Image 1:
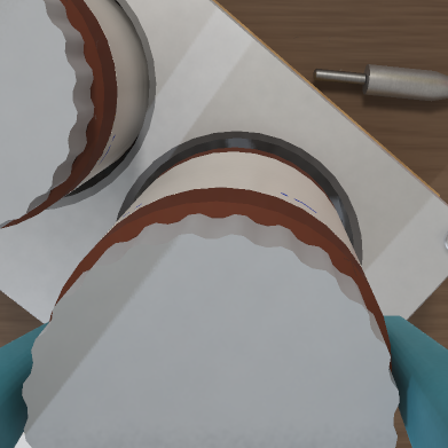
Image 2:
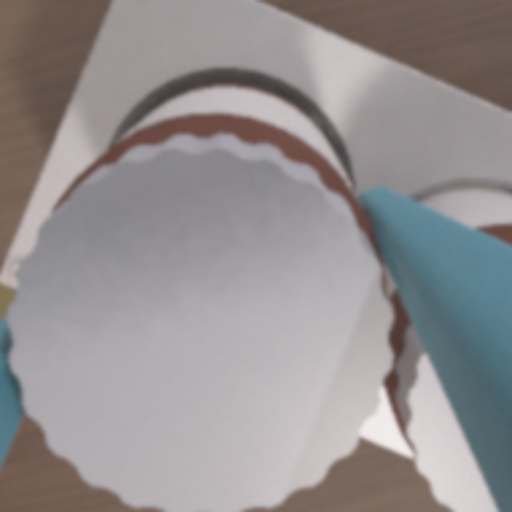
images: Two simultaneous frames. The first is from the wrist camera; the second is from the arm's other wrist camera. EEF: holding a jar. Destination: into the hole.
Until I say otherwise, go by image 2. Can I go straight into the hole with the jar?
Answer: Yes. It's lined up and straight, so push it straight in.
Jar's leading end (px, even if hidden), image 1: (235, 255)
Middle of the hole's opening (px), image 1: (237, 255)
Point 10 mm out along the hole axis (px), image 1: (235, 267)
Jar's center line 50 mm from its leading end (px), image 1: (223, 331)
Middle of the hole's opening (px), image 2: (227, 195)
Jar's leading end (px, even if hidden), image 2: (228, 195)
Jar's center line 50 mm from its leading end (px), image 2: (215, 263)
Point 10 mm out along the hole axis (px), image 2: (224, 205)
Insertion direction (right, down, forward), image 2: [0.02, -0.11, 0.99]
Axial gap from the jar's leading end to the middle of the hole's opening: 0.2 mm
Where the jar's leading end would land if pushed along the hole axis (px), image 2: (228, 195)
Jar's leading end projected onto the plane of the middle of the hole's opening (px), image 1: (235, 255)
